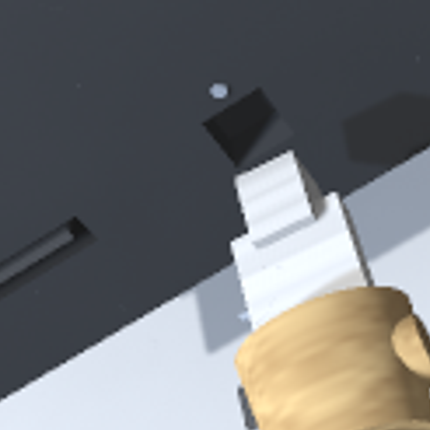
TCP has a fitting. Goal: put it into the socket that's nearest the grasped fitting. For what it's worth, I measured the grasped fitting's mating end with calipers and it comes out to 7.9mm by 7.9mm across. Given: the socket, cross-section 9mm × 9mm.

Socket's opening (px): (248,128)
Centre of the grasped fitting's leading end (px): (276,180)
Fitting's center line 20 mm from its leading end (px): (315,310)
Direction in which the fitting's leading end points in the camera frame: [-0.23, -0.77, 0.60]
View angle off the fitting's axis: 50 deg
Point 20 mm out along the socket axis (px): (275,218)
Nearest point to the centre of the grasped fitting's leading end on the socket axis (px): (263,179)
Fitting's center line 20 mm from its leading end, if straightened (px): (308,282)
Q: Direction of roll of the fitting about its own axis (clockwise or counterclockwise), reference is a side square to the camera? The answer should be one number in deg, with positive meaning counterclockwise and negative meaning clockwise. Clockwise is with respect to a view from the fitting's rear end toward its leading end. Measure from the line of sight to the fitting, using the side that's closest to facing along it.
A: 14
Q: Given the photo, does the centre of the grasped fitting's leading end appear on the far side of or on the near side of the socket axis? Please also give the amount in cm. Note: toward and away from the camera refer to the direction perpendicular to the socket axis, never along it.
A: 0.06 cm to the far side
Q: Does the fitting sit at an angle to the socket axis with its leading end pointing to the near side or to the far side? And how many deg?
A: 14 deg to the near side
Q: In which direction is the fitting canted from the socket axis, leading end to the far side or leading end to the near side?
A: Near side
